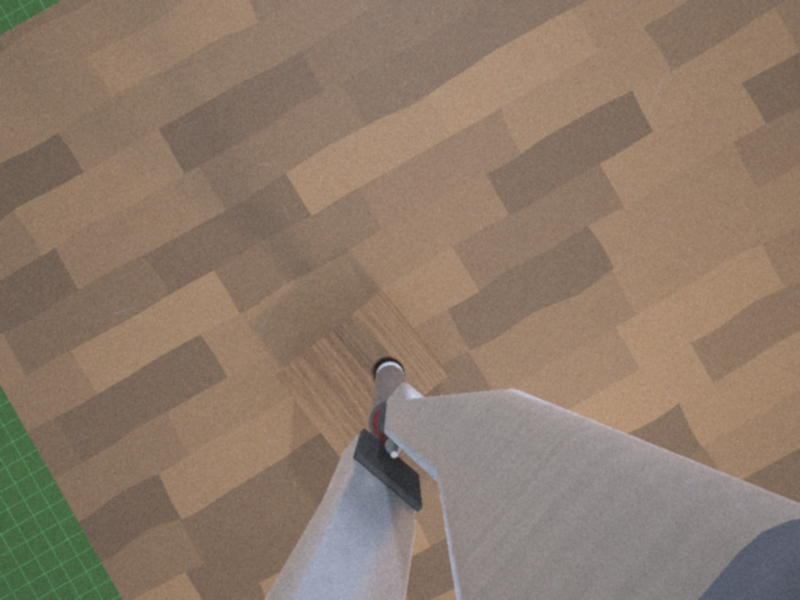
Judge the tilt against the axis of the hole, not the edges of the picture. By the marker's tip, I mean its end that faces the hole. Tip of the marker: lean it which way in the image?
Right
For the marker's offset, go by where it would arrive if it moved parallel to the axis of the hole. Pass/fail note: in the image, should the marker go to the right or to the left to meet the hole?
To the left
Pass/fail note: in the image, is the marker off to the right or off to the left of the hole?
Off to the right
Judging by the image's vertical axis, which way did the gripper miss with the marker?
Down
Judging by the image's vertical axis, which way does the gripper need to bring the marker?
Up
